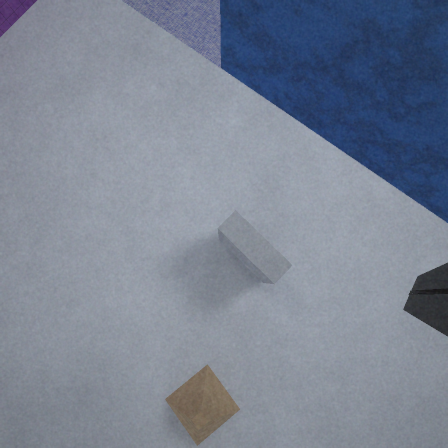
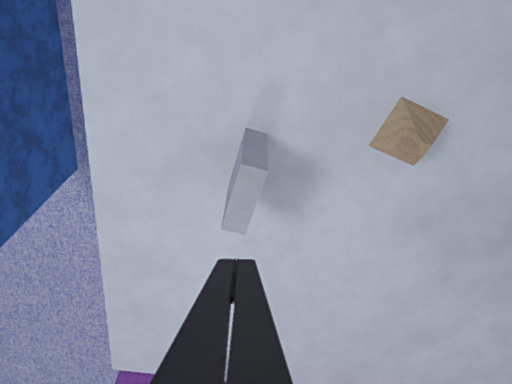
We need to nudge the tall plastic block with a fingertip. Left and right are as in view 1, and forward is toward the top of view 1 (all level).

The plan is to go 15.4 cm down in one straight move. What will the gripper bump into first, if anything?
Nothing
